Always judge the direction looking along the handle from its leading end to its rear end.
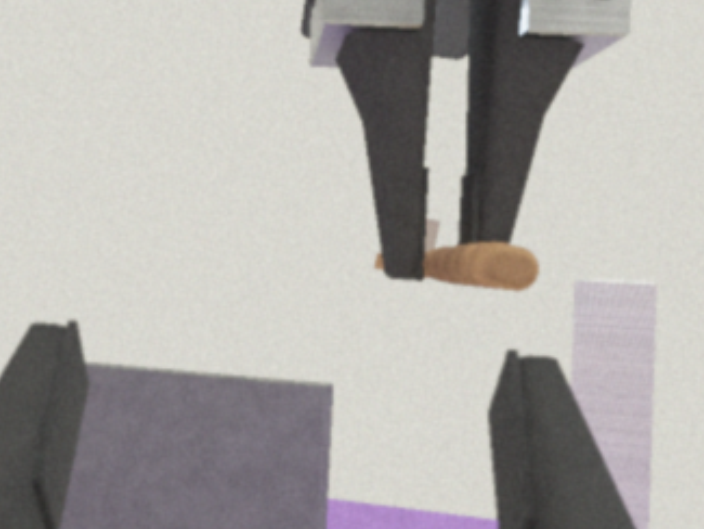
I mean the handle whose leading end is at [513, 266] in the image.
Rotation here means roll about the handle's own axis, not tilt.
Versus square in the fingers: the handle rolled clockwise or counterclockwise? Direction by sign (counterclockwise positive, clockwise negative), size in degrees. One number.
-8
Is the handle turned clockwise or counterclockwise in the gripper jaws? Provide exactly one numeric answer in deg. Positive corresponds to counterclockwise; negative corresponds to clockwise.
-8
